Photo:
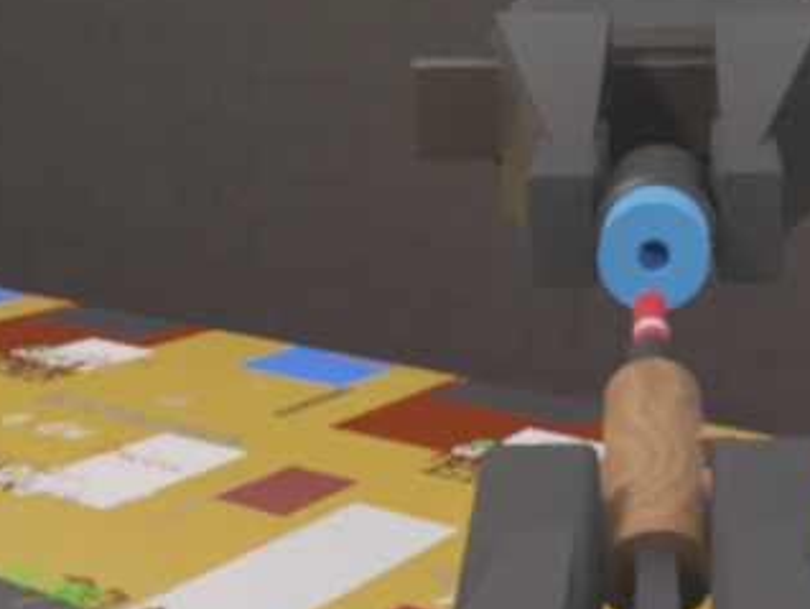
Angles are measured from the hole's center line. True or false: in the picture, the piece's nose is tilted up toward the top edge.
True

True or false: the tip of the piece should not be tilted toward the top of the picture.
True

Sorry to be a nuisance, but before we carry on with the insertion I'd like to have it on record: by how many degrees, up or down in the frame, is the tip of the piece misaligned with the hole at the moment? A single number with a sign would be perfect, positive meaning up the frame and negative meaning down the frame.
+13°

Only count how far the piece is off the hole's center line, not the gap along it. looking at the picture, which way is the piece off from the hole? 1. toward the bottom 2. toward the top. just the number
1

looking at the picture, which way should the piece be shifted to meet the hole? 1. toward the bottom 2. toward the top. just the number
2

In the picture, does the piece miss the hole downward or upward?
It misses downward in the picture.

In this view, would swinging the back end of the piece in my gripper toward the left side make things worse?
No
